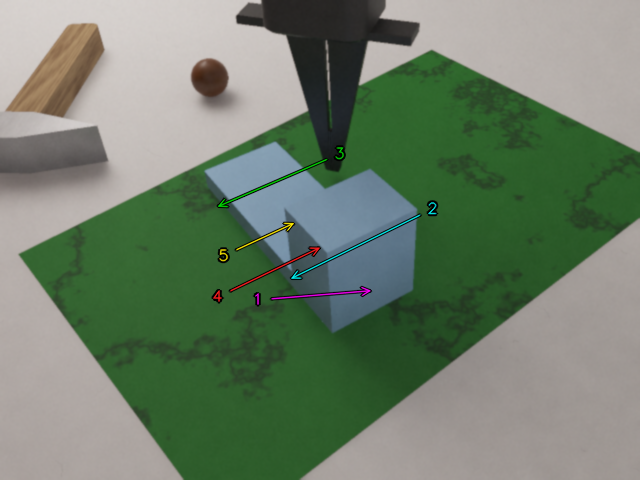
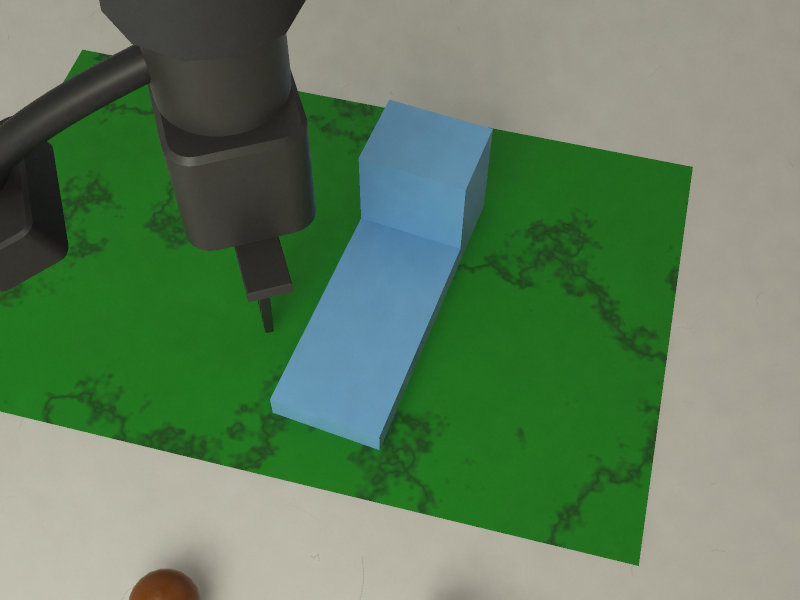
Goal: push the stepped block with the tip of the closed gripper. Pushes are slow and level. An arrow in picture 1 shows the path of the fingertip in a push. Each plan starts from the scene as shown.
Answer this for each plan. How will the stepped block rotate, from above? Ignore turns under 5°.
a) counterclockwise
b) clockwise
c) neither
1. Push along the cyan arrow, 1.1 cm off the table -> b
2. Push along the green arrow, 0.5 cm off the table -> a
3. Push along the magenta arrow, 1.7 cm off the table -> a
